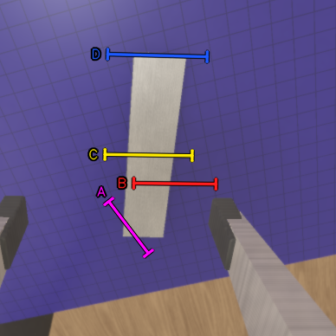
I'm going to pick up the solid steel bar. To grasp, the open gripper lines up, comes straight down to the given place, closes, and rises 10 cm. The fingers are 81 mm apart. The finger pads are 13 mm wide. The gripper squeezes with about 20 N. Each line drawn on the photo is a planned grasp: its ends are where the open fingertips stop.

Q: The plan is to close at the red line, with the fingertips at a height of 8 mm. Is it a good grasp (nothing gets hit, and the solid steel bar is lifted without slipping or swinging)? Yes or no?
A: No
